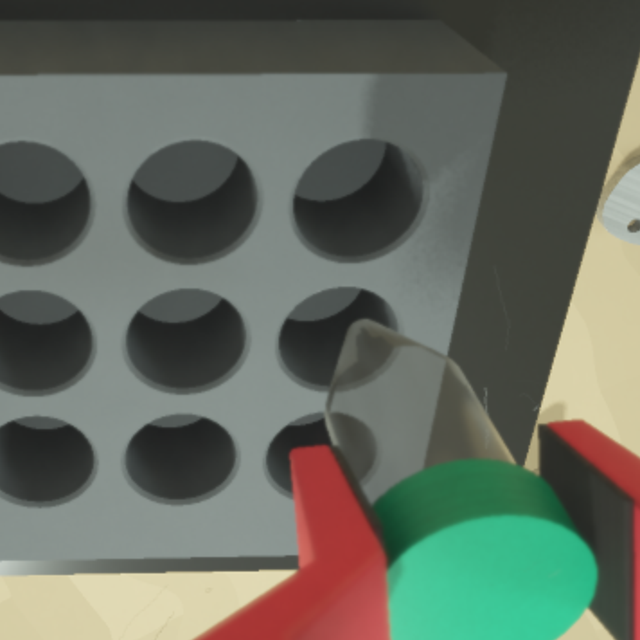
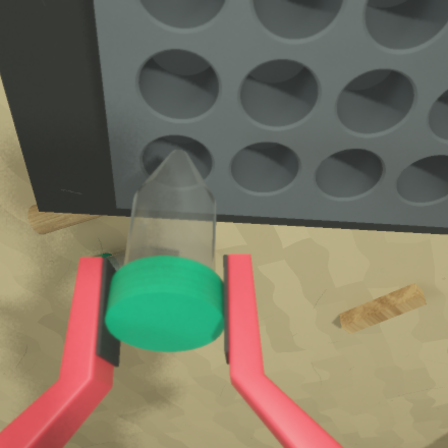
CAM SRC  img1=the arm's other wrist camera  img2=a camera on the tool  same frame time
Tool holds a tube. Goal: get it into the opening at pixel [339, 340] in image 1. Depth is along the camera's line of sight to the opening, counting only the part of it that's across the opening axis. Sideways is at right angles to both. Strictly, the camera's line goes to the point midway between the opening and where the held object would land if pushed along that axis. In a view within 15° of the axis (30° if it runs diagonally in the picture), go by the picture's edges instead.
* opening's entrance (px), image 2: [179, 88]
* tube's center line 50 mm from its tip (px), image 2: [167, 308]
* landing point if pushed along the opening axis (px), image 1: [341, 285]
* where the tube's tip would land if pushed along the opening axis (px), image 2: [181, 123]
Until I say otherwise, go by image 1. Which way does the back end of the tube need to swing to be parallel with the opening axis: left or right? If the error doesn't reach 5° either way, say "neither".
neither
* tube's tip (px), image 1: [362, 332]
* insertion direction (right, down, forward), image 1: [-0.03, -0.48, 0.88]
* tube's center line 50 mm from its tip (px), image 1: [471, 569]
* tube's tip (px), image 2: [179, 156]
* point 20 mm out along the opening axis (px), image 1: [367, 408]
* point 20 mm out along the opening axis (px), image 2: [174, 134]
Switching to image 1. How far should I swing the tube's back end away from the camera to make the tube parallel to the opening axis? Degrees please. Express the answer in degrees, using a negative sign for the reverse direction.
0
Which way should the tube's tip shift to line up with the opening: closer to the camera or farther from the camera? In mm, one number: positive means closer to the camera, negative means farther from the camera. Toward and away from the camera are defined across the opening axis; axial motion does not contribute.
-11.2
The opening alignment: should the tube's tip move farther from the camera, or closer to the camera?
farther
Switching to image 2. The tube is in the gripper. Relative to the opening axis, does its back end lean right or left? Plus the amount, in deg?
0°
